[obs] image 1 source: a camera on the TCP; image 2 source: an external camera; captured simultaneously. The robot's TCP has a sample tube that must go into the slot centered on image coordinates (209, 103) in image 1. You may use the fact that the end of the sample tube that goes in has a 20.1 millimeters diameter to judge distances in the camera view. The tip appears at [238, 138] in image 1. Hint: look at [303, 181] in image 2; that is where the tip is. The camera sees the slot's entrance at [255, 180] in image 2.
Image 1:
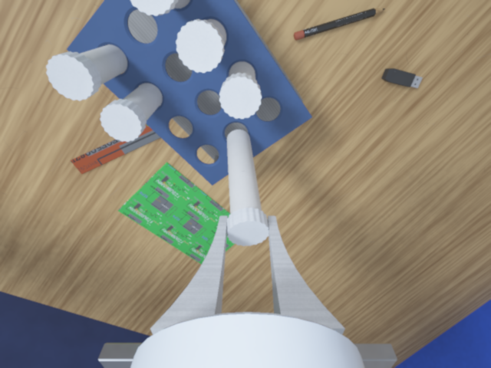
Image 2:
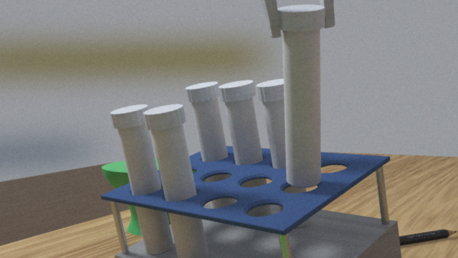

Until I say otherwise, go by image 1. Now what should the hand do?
Tilt the sample tube's tail end 7° left and 7° closer to the camera, pivoting on its tip. Shift the sample tube 0.0294 m left and 0.0237 m closer to the camera. Then guide it straight in.
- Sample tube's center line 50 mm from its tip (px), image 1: [242, 177]
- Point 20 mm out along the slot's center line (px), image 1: [206, 112]
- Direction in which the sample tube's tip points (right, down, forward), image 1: [-0.09, -0.68, 0.73]
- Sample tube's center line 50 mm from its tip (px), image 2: [302, 99]
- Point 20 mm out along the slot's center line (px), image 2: [250, 150]
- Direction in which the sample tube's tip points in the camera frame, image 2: [0.06, 0.94, 0.35]
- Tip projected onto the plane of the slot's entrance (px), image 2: [304, 186]
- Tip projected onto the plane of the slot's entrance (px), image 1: [238, 137]

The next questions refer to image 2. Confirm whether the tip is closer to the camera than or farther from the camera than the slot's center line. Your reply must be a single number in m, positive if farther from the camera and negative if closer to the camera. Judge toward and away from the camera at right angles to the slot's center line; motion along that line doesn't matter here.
-0.0244
